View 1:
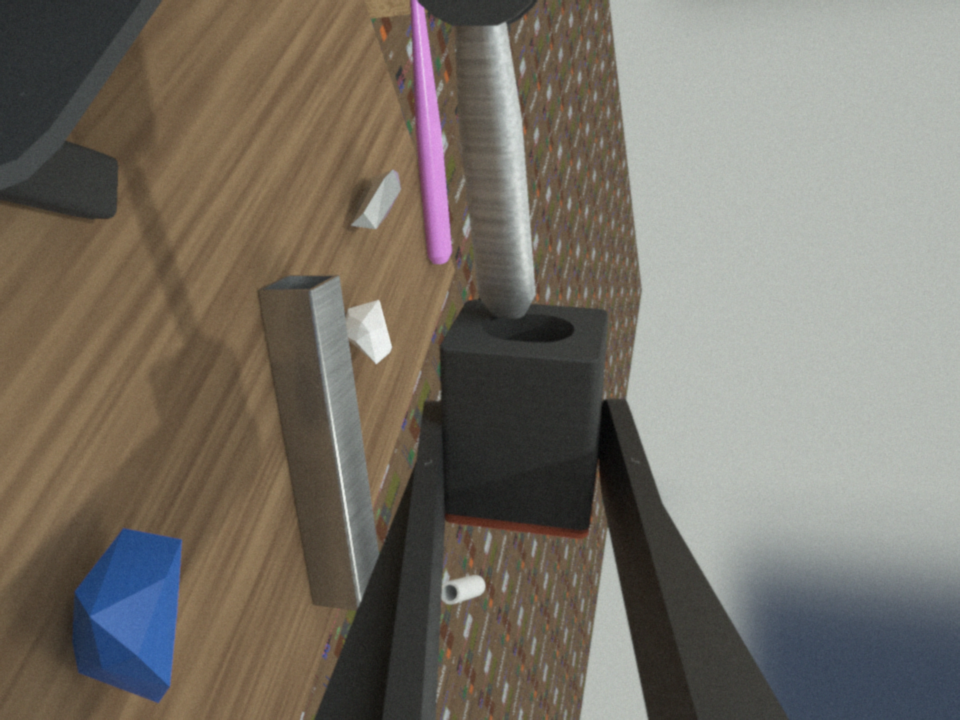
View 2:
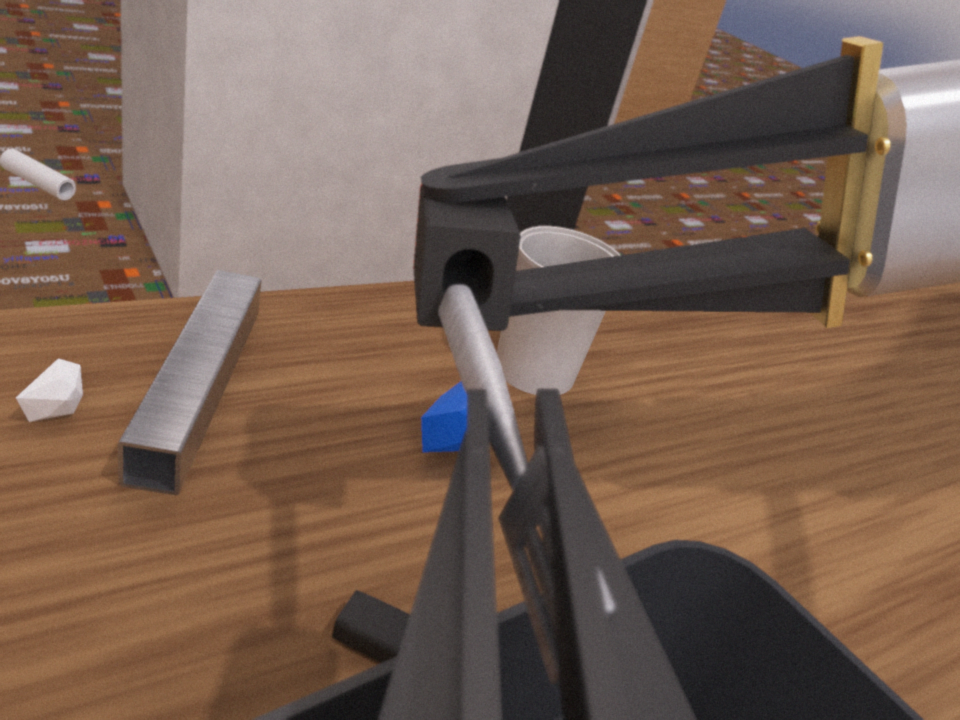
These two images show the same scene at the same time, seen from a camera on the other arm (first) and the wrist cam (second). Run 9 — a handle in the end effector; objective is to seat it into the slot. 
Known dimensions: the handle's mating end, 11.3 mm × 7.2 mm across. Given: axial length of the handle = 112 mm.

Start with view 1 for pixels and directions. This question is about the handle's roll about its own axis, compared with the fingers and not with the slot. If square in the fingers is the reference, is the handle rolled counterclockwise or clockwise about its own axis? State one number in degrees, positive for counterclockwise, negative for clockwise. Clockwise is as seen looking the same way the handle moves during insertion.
-23
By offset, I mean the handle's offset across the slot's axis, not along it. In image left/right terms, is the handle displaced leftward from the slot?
Yes
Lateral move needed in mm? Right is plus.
3.8 mm
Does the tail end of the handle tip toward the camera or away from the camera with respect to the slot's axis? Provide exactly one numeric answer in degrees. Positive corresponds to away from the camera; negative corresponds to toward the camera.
-6
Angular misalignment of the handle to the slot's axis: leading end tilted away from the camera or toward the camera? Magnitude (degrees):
6° away
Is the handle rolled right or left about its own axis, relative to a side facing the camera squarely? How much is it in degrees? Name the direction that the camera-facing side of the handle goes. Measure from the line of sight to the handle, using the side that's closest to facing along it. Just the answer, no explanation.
28° left
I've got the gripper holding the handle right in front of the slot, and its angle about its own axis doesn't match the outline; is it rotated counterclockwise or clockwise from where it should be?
It's rotated 16° clockwise from where it should be.
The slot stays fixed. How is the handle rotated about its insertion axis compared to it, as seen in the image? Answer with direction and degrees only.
clockwise 16 degrees
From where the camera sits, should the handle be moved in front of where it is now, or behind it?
in front
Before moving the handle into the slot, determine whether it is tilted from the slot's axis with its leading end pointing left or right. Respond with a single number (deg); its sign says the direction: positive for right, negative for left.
6
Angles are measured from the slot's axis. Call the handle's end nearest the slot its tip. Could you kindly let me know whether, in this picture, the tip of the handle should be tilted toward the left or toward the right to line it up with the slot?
The tip should be tilted toward the left.
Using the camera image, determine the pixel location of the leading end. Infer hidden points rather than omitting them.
[508, 312]
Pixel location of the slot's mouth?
[527, 327]
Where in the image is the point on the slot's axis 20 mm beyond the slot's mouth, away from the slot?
[530, 224]
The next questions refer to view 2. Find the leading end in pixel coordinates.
[452, 296]
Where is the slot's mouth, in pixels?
[468, 280]
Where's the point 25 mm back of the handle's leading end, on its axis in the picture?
[471, 347]
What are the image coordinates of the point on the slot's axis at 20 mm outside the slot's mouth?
[474, 312]
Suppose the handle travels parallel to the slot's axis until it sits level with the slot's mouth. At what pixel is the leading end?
[452, 294]
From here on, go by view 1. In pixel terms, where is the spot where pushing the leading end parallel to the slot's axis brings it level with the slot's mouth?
[508, 318]
